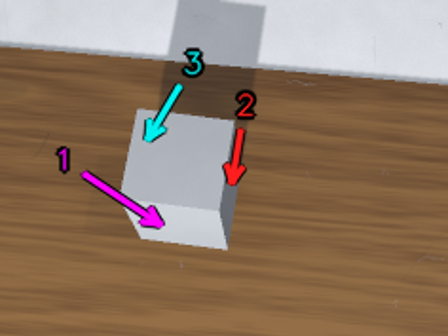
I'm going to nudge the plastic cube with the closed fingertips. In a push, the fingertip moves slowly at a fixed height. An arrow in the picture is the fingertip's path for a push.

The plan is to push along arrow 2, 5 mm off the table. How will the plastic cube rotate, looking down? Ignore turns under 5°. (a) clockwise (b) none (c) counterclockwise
a
